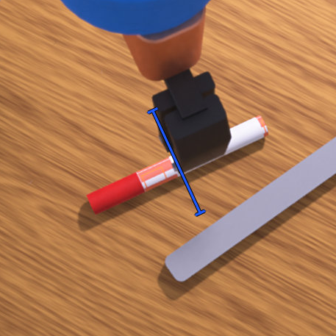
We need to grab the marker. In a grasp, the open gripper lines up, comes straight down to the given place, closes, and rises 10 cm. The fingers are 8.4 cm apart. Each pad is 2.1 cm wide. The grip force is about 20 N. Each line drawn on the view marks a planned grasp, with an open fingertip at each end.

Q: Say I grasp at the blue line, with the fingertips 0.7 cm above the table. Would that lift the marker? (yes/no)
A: yes
